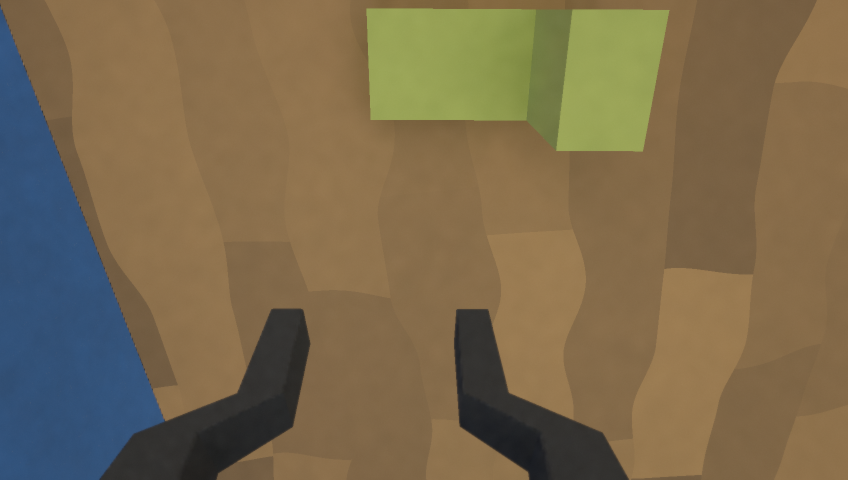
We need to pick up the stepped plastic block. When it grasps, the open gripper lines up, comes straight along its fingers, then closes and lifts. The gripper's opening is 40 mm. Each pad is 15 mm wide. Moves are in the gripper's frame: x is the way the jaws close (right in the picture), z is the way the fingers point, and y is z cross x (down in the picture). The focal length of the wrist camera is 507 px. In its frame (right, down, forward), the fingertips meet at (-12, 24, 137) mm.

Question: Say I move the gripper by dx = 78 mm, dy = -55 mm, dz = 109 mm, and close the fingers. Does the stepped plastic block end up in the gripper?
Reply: Yes.
